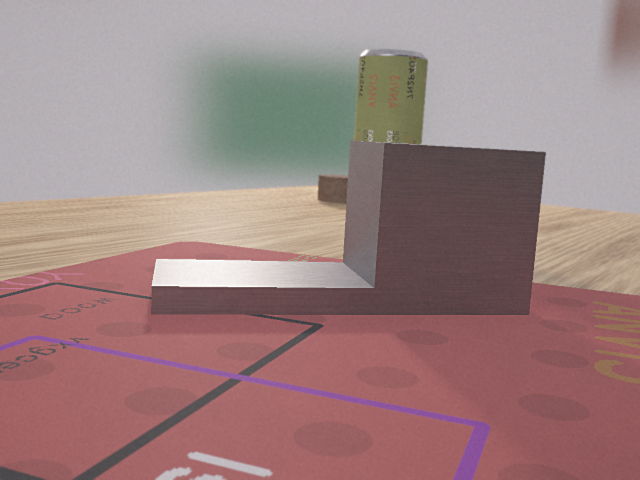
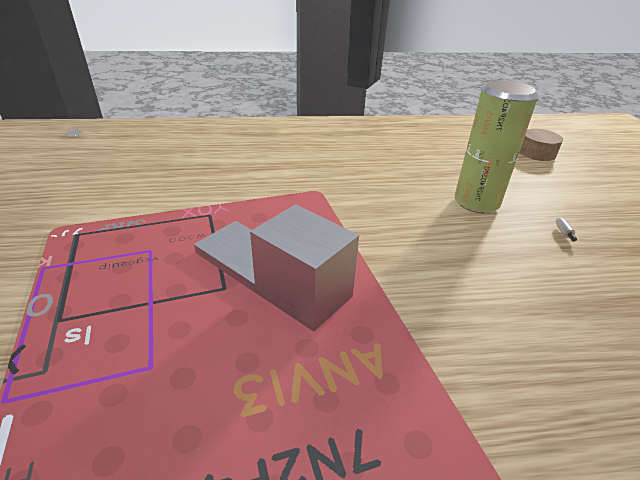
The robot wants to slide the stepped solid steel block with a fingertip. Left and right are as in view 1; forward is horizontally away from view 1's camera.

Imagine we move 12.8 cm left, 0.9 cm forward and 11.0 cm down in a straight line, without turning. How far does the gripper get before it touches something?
All the way
